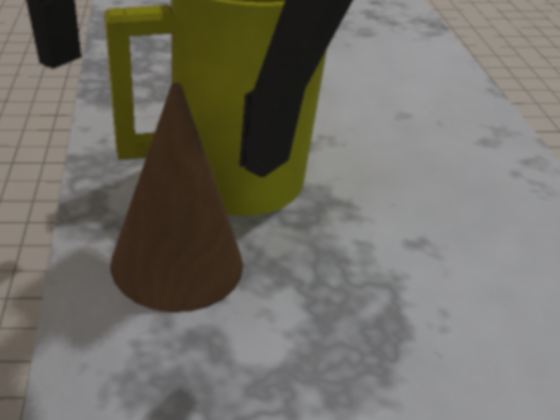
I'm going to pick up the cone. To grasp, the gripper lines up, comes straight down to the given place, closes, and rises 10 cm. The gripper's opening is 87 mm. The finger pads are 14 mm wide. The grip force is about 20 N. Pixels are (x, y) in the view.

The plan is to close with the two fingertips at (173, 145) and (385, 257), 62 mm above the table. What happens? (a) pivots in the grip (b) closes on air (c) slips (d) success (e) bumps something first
e
